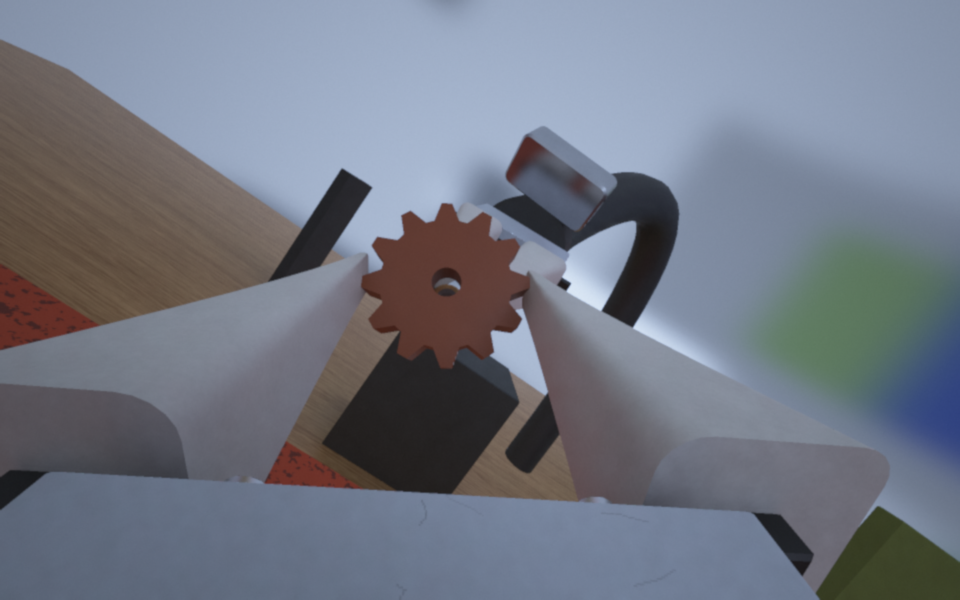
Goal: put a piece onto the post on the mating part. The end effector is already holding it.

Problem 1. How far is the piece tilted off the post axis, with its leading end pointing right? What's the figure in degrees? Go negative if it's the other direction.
1
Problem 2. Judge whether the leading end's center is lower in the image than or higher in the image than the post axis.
Higher
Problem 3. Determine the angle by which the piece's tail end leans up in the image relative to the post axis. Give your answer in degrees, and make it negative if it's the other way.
9
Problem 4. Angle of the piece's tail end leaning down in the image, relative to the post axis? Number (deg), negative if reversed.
-9
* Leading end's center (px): [447, 291]
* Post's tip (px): [446, 299]
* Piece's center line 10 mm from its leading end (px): [446, 284]
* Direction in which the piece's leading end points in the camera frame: [-0.06, 0.19, 0.98]
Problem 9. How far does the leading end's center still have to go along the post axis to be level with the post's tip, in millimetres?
Can't tell exactly when looking along the axis: about 1 to 16 mm. A side view would help.
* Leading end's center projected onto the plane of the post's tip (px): [447, 291]
